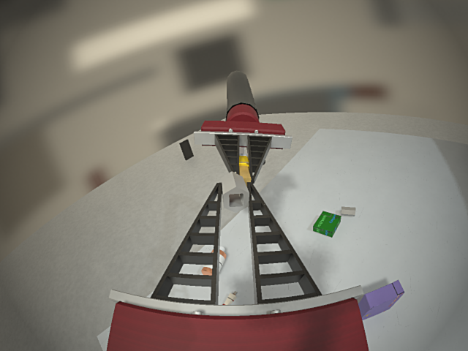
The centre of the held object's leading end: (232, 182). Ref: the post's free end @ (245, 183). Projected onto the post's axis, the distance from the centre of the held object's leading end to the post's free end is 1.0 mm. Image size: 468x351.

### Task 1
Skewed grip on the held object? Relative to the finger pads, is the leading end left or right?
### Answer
left
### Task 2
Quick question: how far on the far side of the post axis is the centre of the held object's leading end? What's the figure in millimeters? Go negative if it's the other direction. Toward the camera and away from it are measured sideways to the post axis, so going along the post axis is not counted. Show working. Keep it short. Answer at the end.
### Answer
Leading end at (232, 182), post at (245, 183)
Gap along the axis ≈ 1.0 mm
Pushed straight on, it lands at (232, 182)
Its miss has a component of 2.0 px closer to the camera
Scale that way ≈ 1.09 px/mm
Offset = 2.0 / 1.09 = 1.8 mm
Answer: -1.8
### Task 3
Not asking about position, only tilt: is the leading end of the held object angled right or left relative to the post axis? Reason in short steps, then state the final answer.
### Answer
Leading end at (232, 182)
30 mm back along its center line: (235, 198)
If it were straight, that would be at (231, 198)
The difference has a component of 3.9 px right
At about 1.42 px/mm, that's 3.9 / 1.42 = 2.7 mm
Its back end leans asin(2.7 / 30) = 5° that way, so its leading end points left
Answer: left
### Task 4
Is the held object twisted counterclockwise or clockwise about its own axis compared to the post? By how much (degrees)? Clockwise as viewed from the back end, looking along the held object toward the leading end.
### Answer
3 degrees counterclockwise
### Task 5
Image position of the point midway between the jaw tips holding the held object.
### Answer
(234, 185)
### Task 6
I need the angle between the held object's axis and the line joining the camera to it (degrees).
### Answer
22
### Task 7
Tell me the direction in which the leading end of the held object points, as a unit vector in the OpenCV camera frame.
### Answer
[-0.11, -0.32, 0.94]
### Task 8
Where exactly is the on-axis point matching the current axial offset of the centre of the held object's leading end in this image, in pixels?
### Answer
(245, 183)
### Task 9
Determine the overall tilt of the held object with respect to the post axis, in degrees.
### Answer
5
